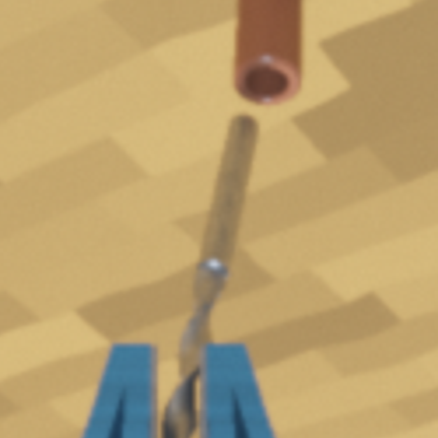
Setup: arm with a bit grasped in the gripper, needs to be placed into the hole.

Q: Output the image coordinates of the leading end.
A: (245, 123)
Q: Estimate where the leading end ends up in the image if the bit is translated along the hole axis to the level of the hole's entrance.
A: (246, 104)
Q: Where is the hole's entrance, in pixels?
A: (267, 84)
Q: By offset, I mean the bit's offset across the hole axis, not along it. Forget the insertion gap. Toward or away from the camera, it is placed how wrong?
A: Too far away from the camera
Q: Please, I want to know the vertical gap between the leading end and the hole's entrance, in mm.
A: 3
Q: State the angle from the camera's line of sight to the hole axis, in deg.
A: 46
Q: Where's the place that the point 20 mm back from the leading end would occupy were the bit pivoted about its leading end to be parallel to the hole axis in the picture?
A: (237, 264)
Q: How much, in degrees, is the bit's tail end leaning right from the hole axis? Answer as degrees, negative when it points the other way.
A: -7
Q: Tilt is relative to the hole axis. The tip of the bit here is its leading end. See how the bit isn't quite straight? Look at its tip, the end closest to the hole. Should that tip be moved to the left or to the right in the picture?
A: Left
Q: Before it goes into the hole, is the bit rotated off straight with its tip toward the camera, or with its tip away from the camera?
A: It's rotated with its tip away from the camera.
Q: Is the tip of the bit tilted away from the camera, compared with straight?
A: Yes
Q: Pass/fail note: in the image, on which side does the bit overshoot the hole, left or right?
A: Left
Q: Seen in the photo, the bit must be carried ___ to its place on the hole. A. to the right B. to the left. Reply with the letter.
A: A
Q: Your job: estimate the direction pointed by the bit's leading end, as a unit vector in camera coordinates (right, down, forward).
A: [0.18, -0.77, 0.62]
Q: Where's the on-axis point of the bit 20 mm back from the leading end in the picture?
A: (216, 256)
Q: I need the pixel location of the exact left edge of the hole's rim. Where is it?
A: (245, 83)
